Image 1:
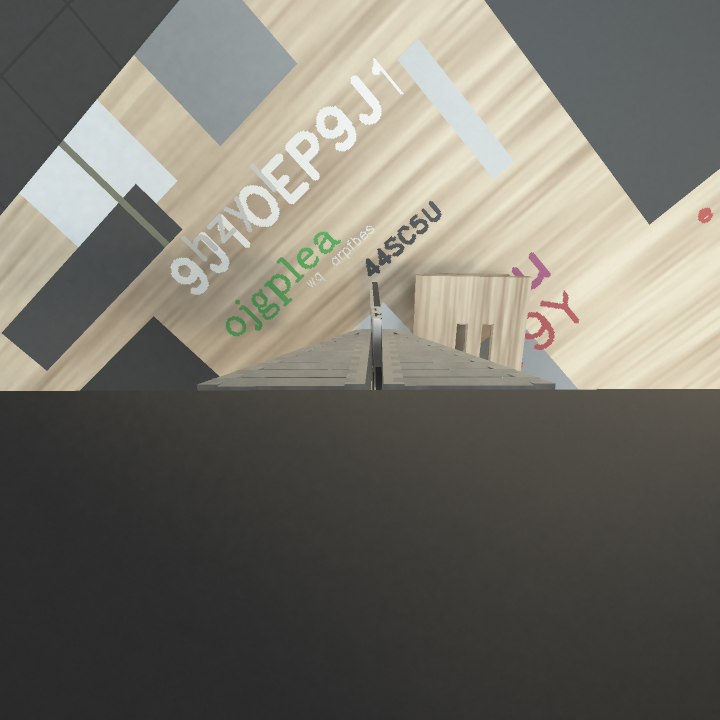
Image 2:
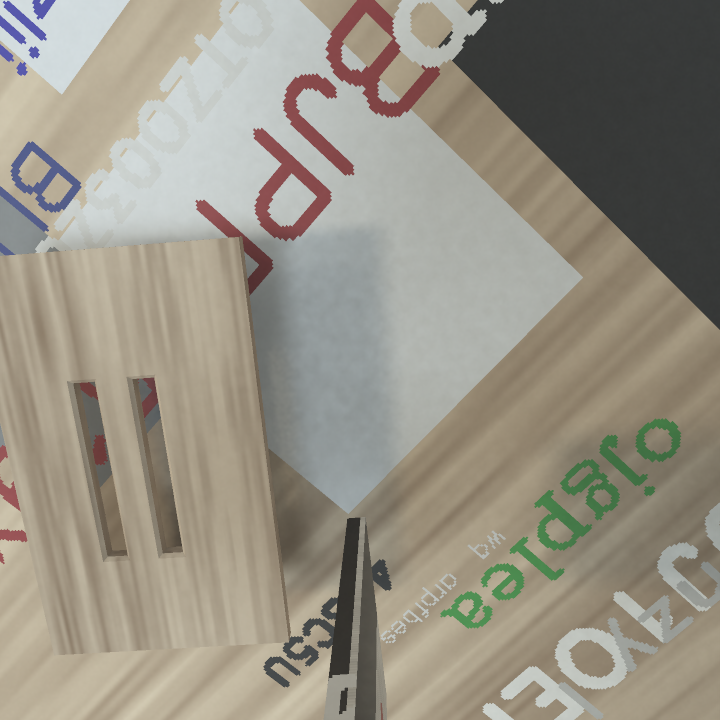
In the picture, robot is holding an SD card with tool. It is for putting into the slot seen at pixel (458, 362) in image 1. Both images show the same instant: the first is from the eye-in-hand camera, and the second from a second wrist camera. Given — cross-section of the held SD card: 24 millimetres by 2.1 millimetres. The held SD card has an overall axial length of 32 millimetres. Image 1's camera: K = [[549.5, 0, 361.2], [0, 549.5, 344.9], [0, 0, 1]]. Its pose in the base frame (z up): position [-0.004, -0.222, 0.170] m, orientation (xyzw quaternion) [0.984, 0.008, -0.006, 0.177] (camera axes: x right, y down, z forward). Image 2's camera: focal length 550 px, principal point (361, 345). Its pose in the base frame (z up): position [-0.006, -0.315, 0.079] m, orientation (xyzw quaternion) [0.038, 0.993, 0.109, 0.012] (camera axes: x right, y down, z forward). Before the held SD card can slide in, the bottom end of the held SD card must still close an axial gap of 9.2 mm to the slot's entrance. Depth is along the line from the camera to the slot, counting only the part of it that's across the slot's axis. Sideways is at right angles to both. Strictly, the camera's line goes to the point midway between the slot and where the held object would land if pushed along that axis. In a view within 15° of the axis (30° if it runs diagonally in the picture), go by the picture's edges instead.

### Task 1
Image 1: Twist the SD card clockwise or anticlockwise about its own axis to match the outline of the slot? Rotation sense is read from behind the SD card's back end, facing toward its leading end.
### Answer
clockwise

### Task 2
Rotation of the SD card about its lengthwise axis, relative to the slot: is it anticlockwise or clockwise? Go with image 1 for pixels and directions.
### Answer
anticlockwise
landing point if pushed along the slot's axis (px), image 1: (373, 313)

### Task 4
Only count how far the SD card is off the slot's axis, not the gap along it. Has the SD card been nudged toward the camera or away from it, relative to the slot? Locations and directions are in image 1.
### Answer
Toward it

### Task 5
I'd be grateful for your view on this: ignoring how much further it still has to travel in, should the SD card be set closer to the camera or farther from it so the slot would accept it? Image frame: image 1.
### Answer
farther
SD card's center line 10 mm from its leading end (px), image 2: (365, 675)
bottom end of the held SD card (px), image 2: (367, 609)
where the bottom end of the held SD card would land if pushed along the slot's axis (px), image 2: (368, 562)
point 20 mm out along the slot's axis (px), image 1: (469, 390)
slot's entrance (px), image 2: (157, 470)
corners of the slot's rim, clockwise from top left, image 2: (130, 380), (152, 378), (182, 554), (161, 555)

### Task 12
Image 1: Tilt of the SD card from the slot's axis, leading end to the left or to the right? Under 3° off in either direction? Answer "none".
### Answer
none

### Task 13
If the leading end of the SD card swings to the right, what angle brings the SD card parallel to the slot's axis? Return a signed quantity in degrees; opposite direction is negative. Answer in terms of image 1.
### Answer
1
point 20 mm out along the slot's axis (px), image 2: (77, 562)
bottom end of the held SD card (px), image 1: (374, 323)

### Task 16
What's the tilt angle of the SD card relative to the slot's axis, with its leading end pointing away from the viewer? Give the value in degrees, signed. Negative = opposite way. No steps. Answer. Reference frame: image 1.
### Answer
-1
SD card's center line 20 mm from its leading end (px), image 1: (376, 349)
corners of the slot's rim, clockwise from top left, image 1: (457, 324), (466, 324), (460, 399), (451, 399)
